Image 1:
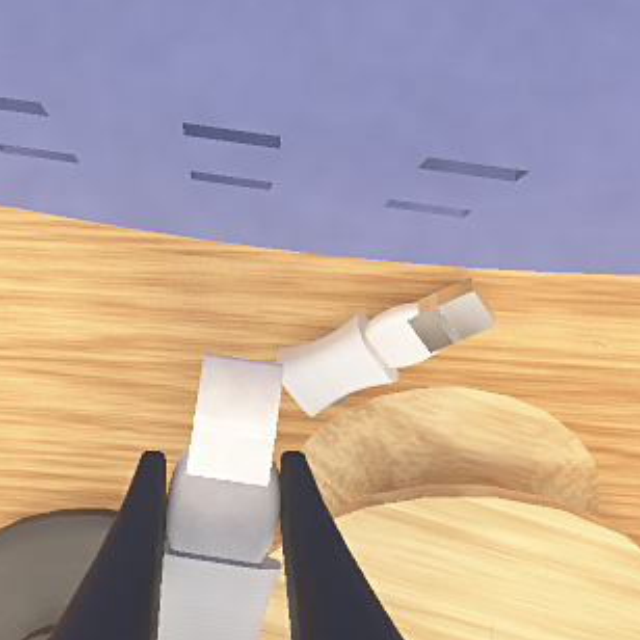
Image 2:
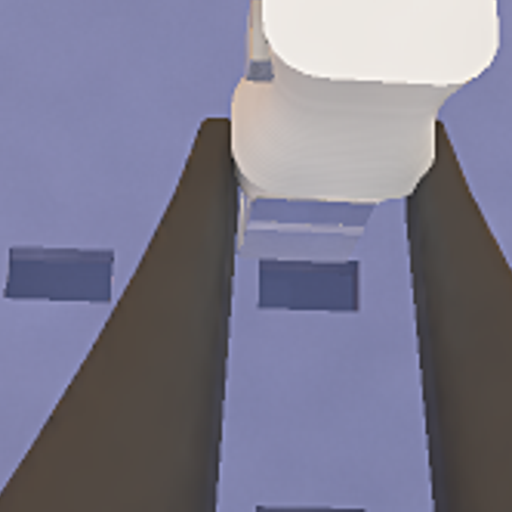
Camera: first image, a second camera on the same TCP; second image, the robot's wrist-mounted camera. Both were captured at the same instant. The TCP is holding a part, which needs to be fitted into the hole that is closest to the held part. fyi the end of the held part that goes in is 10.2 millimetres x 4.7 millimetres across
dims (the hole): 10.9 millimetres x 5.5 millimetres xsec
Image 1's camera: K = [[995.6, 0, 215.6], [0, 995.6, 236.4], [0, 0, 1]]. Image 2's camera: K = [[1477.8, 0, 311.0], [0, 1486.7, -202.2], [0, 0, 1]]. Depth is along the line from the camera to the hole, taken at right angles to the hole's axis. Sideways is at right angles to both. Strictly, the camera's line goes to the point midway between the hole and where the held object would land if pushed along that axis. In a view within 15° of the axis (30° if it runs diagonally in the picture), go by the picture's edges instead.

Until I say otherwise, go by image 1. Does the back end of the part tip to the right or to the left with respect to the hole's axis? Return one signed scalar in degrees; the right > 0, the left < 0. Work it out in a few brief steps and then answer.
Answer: Leading end at (244,359)
30 mm back along its center line: (209,601)
If it were straight, that would be at (210,601)
The difference has a component of 0.7 px to the left
At about 8.12 px/mm, that's 0.7 / 8.12 = 0.1 mm
Its back end leans asin(0.1 / 30) = 0° that way
=> 0

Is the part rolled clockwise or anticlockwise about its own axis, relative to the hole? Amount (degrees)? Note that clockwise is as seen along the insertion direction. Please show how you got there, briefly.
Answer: Across its leading end, its midline runs from (206,353) to (281,364)
Matched to the hole, that would run from (206,353) to (281,364)
So it's rolled about 0°
=> 0°

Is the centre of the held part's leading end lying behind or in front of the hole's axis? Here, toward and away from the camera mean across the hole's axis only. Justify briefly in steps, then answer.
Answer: Image 1: leading end at (244,359), hole at (231,180)
Image 2: leading end at (291,236), hole at (309,284)
Let g be the gap along the axis, d the offset away from image 1's camera, and s the offset to the right in image 1
s ≈ 5.0 mm
In image 1 it looks 22.2 mm out along the axis: 0.98 g + 0.2 d = 22.2
In image 2 it looks 3.2 mm out along the axis: 0.35 g + 0.86 d - 0.37 s = 3.2
Solving: g = 23.4 mm, d = -3.7 mm
=> in front

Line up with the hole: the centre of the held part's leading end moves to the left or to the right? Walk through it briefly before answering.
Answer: Leading end at (244,359), hole at (231,180)
Gap along the axis ≈ 23.4 mm
Pushed straight in, it lands at (269,180)
Its miss has a component of 37.8 px to the right
Scale that way ≈ 7.54 px/mm
Offset = 37.8 / 7.54 = 5.0 mm
=> left

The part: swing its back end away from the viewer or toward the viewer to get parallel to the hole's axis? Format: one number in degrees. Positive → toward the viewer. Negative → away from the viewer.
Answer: 0

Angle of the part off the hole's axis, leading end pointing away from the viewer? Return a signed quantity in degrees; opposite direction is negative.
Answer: 0
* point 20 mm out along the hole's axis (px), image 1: (209,328)
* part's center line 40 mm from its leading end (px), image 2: (368,37)
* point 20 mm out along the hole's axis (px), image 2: (338,215)
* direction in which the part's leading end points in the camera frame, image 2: [-0.15, 0.59, 0.80]
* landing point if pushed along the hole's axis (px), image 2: (262,316)
